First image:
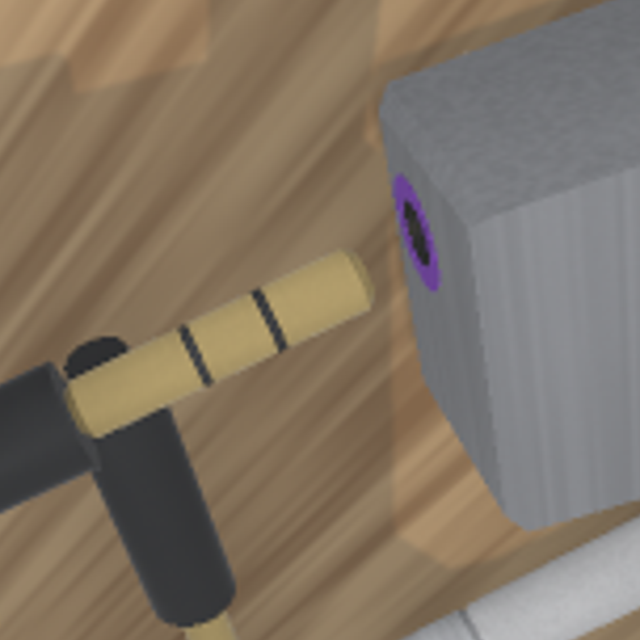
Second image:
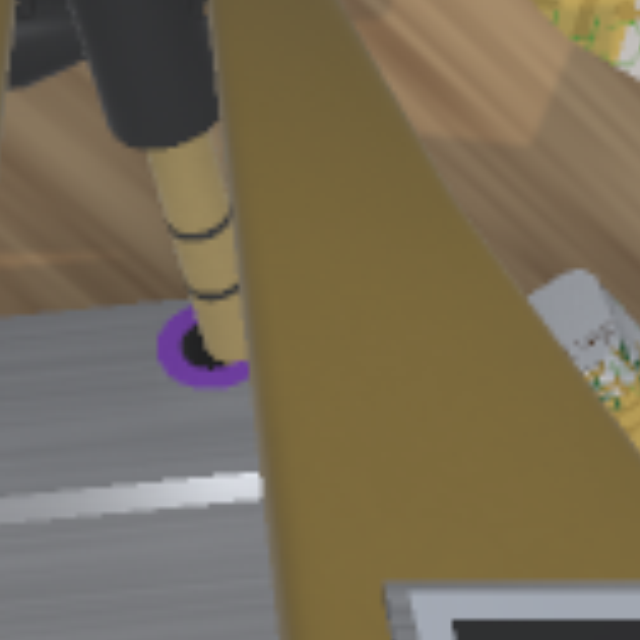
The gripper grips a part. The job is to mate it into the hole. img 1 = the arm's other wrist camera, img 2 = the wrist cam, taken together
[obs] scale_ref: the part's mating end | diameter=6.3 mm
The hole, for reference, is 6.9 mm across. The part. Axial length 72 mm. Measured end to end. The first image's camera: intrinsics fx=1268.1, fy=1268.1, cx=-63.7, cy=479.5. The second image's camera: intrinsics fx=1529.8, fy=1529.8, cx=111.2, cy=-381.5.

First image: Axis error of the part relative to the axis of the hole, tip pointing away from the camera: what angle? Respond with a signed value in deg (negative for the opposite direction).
-2.4
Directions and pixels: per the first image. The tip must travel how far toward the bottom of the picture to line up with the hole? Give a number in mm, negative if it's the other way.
-2
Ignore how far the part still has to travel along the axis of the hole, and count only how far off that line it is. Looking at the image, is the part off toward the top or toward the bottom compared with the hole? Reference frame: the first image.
It's off toward the bottom of the image.
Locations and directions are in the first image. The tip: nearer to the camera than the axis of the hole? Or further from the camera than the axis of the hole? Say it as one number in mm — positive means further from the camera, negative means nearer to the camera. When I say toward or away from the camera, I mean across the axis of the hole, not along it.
-8
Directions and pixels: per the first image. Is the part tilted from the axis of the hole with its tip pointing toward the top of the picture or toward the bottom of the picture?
Up
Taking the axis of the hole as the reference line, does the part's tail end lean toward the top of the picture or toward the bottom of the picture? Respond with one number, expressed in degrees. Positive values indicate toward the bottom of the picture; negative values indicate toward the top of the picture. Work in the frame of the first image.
7.2
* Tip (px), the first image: x=364, y=274
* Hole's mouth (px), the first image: x=416, y=233
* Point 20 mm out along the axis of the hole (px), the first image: x=217, y=302
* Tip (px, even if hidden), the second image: x=237, y=343
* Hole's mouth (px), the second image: x=212, y=344
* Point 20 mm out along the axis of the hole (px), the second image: x=192, y=189
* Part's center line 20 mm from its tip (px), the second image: x=191, y=188
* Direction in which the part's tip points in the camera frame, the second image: [0.25, 0.90, 0.35]
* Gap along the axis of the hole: 7 mm
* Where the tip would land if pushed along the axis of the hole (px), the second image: x=244, y=397
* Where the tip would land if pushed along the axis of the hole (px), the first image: x=440, y=248
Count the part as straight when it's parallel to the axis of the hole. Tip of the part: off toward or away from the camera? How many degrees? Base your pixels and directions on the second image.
Away, 2.1°
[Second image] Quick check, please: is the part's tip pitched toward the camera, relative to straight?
No
